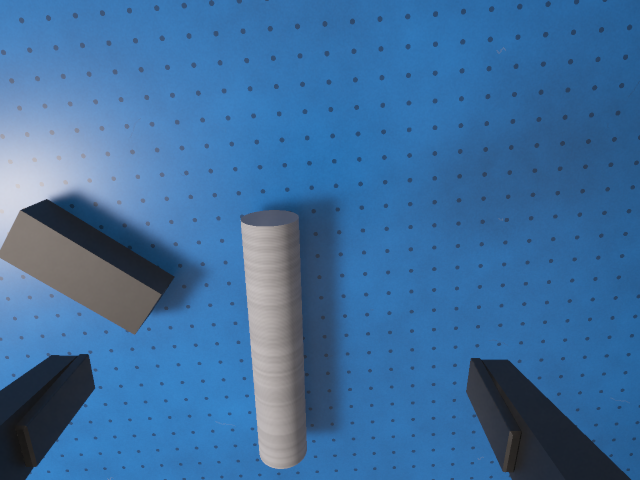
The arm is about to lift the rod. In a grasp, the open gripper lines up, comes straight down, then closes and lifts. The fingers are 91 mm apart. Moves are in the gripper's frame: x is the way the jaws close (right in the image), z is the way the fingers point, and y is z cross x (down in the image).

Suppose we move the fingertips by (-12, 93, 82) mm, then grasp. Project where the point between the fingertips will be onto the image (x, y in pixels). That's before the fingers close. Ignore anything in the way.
(275, 431)

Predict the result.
It's held firmly, and lifts cleanly.

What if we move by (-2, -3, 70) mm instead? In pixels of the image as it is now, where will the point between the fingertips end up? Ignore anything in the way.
(290, 255)

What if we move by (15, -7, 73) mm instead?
(336, 242)
